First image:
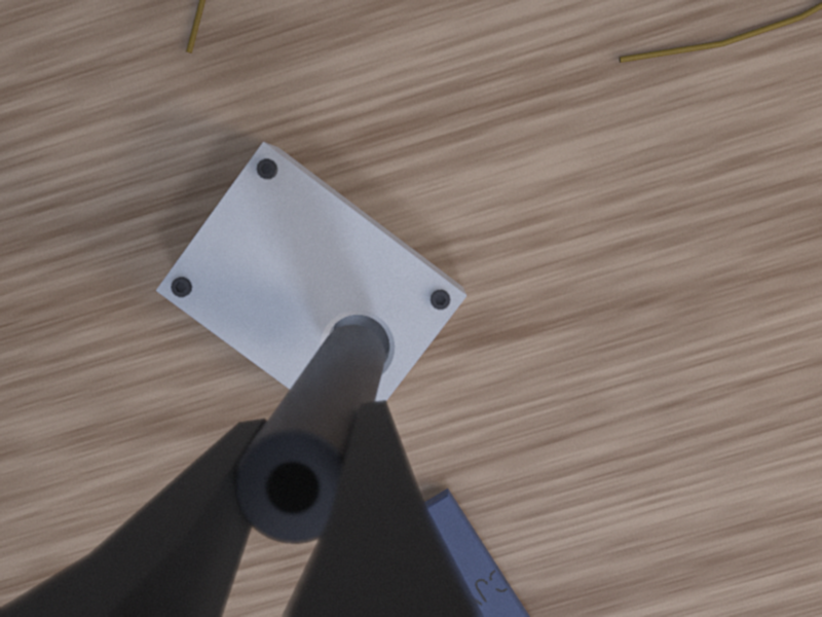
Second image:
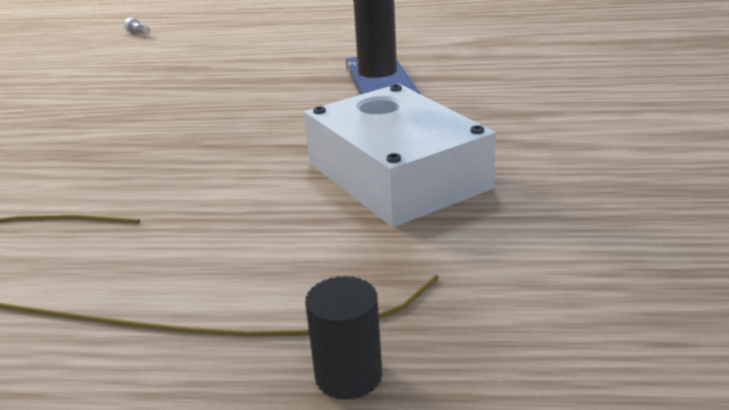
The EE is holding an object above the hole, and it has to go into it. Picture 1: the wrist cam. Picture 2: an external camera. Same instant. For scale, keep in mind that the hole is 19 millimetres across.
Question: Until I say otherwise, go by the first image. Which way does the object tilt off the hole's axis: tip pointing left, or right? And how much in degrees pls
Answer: 0°

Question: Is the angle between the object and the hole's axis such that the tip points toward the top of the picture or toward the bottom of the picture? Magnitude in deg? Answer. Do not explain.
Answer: 0°
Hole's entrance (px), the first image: (357, 347)
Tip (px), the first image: (352, 356)
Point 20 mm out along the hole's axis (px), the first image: (352, 358)
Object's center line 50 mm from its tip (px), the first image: (334, 395)
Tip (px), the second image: (377, 70)
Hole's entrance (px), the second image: (379, 104)
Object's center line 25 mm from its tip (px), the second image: (374, 16)
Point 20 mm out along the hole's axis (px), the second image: (377, 64)
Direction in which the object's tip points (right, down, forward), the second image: [0.06, 0.87, 0.50]
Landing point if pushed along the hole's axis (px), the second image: (379, 104)
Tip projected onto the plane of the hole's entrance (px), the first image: (357, 347)
